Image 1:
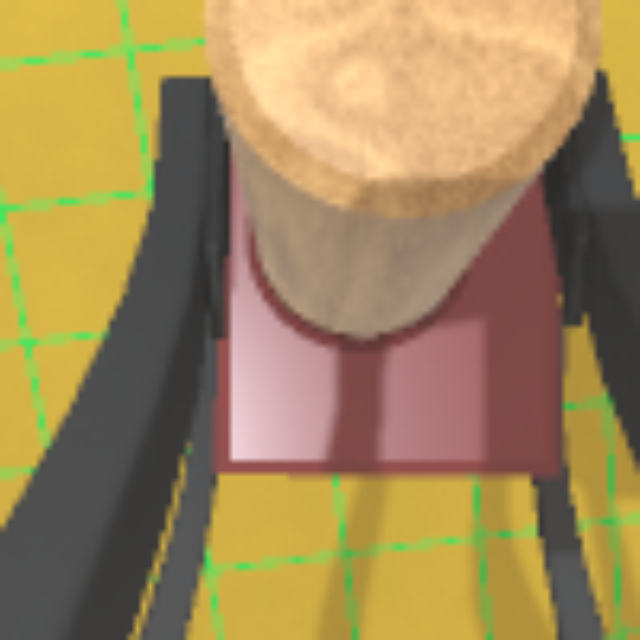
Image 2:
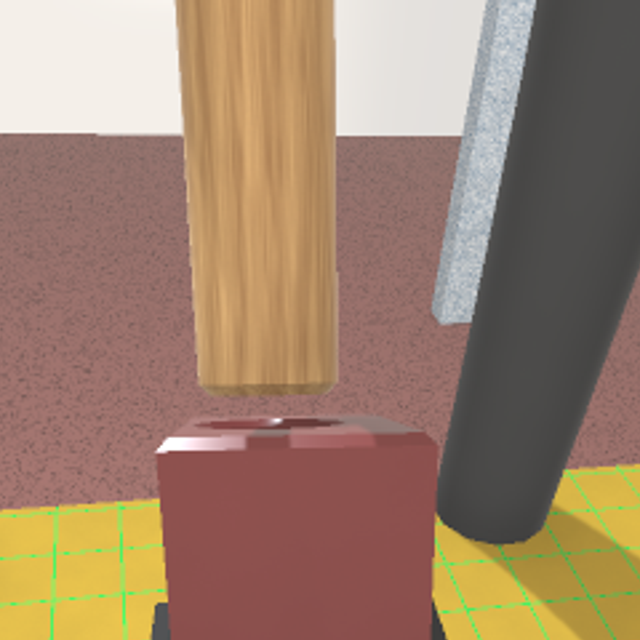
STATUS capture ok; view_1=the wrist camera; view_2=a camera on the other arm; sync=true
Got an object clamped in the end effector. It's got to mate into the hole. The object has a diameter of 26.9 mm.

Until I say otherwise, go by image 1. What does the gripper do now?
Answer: It's lined up and straight, so slide it straight in.
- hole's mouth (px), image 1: [360, 237]
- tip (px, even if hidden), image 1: [361, 232]
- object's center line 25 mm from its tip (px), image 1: [367, 205]
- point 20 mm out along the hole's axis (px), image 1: [364, 219]
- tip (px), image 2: [268, 394]
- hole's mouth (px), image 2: [269, 423]
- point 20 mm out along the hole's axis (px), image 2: [266, 313]
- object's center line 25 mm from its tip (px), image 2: [263, 252]
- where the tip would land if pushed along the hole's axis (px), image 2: [269, 423]
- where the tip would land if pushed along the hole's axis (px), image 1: [360, 237]
